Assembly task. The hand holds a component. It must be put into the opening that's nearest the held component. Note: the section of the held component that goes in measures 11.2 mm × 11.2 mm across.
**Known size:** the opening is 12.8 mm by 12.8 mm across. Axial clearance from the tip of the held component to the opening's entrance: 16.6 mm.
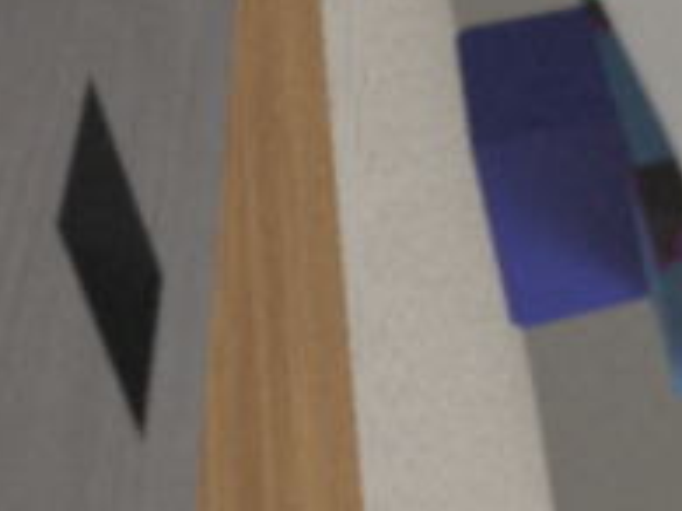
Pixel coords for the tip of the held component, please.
(481, 177)
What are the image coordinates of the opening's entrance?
(115, 254)
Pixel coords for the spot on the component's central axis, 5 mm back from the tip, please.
(582, 155)
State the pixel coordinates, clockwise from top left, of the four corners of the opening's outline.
(89, 72), (163, 276), (143, 445), (55, 226)
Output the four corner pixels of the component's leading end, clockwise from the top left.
(453, 36), (491, 201), (510, 324), (470, 149)
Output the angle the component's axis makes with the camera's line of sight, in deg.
88
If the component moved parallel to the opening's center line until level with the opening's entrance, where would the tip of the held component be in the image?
(116, 255)
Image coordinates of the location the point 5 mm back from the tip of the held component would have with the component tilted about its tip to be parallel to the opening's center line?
(582, 156)
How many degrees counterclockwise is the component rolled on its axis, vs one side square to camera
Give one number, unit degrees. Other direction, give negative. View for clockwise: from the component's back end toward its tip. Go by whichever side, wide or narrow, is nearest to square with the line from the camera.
+34
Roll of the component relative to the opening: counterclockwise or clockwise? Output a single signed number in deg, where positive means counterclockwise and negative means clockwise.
0
